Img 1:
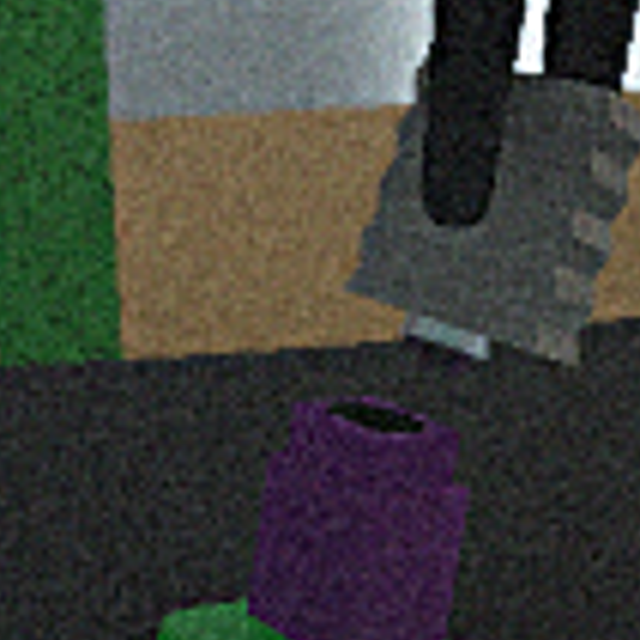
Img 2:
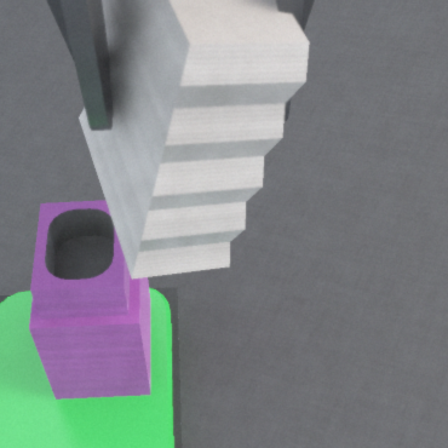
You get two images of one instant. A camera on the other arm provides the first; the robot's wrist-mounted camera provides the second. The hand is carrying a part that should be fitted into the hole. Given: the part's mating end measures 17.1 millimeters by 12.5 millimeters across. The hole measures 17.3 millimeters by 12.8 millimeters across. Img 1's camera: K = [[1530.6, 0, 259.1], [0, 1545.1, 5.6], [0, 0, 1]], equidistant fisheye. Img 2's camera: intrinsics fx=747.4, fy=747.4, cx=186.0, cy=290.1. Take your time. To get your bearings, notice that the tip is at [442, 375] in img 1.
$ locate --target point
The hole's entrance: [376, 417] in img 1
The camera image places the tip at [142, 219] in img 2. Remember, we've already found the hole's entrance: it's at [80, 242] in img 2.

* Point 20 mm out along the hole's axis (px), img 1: [394, 293]
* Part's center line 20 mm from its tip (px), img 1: [481, 257]
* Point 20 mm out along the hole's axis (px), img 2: [61, 165]
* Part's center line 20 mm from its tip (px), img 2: [162, 136]
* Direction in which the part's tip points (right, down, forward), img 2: [-0.21, 0.59, 0.78]
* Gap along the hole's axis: 6.4 mm
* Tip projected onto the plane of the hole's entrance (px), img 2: [145, 242]
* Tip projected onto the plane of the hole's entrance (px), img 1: [436, 413]

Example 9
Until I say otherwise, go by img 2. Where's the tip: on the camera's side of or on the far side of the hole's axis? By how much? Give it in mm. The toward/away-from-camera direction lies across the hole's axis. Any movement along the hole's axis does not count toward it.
2.7 mm to the camera's side

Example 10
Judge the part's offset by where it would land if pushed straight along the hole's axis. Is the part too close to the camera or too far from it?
Too close

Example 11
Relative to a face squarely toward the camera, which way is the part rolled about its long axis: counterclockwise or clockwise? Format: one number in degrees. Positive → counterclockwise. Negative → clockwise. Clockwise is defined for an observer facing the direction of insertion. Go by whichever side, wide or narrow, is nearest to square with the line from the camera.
+26

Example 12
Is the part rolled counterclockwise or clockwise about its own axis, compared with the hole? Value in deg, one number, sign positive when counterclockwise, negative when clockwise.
+16

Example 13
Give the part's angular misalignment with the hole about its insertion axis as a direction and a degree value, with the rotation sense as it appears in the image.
anticlockwise 16 deg

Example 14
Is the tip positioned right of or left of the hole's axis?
Right

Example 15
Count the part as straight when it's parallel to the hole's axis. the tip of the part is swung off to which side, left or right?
left

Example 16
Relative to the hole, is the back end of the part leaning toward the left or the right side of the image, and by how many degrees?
Toward the right side, 14 degrees

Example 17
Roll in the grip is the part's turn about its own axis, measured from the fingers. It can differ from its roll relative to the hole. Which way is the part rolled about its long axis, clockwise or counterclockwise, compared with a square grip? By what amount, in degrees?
16° counterclockwise
